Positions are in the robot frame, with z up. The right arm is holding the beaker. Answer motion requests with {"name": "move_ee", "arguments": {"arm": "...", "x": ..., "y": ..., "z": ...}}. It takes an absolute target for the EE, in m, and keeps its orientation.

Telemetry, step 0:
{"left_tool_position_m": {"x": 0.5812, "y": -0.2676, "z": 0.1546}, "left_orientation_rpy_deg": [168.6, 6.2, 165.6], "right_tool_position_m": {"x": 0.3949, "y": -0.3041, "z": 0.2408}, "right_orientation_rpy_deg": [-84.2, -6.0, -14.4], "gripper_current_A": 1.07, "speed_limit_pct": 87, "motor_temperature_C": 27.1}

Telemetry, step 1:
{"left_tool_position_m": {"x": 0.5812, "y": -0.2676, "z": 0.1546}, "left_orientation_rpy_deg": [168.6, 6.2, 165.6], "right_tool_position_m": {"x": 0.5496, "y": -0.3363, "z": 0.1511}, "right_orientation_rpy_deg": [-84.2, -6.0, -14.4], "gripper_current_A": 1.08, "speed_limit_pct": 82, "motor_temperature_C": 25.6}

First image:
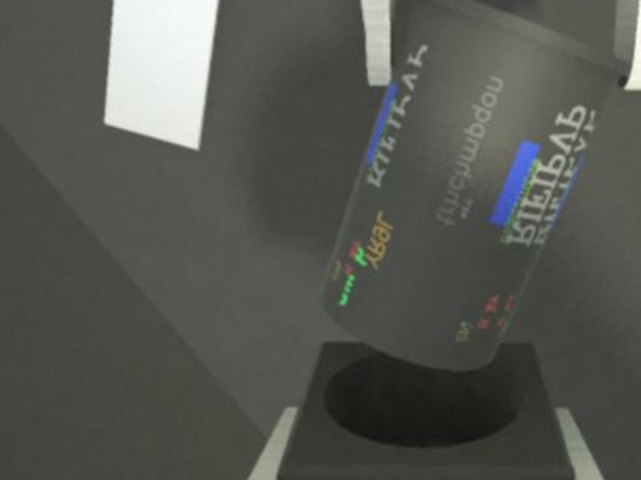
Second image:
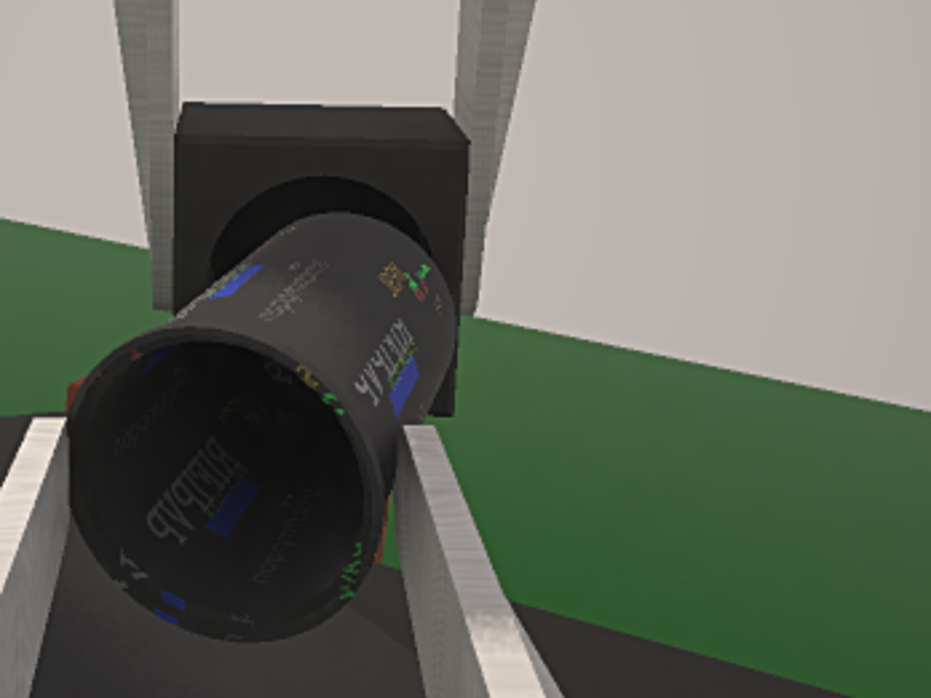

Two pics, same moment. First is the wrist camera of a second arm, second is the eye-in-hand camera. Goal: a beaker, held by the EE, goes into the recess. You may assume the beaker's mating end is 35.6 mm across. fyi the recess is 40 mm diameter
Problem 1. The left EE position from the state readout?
{"x": 0.5812, "y": -0.2676, "z": 0.1546}

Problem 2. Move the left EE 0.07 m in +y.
{"name": "move_ee", "arguments": {"arm": "left", "x": 0.5812, "y": -0.1976, "z": 0.1546}}
